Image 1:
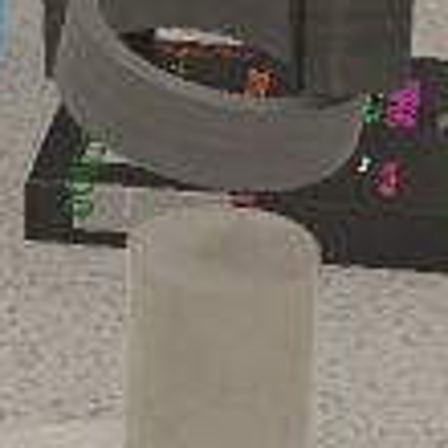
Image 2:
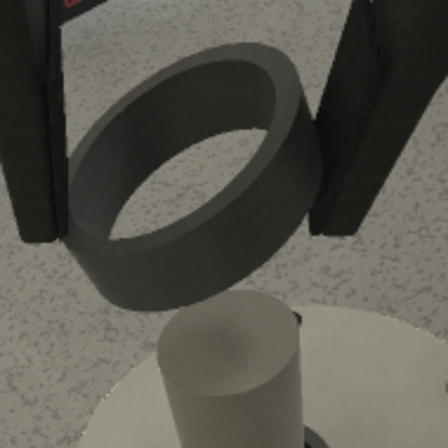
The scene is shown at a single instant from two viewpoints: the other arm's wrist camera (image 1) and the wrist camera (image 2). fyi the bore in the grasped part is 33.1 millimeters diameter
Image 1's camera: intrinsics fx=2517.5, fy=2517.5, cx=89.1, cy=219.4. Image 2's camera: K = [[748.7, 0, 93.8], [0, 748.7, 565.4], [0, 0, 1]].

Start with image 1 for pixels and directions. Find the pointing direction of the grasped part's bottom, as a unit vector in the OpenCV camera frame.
[-0.20, 0.79, 0.57]
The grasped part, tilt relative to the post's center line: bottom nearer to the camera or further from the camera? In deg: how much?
9.5° further
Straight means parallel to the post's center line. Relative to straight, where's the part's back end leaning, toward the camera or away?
It's leaning toward the camera.
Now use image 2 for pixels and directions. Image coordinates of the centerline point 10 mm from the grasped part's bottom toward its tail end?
[171, 159]
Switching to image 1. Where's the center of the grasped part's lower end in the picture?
[206, 100]
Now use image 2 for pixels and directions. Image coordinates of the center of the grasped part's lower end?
[198, 211]
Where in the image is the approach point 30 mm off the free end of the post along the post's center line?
[202, 192]
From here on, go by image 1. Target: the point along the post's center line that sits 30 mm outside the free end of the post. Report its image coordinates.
[231, 36]
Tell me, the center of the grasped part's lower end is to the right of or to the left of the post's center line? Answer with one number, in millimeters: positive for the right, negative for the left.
-2.9
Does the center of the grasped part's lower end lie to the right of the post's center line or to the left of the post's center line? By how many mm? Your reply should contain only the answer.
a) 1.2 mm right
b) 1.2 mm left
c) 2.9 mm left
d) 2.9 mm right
c
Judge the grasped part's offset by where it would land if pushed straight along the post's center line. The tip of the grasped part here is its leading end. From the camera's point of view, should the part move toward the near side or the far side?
Toward the far side.
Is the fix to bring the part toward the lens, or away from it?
Away from the lens, 4.9 mm.
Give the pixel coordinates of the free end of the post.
[223, 247]
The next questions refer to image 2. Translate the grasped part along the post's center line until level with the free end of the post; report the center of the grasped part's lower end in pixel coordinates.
[216, 320]
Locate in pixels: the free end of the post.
[226, 340]
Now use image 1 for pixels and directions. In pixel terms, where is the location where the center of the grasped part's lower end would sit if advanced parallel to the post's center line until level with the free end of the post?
[200, 262]
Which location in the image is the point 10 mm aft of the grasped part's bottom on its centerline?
[224, 34]
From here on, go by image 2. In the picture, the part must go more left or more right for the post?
More right
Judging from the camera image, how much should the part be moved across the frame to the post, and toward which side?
1.1 mm toward the right
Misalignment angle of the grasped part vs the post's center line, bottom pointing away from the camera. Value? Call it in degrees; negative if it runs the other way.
0.6
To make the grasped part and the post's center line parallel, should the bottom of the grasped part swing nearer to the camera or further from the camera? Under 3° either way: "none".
none
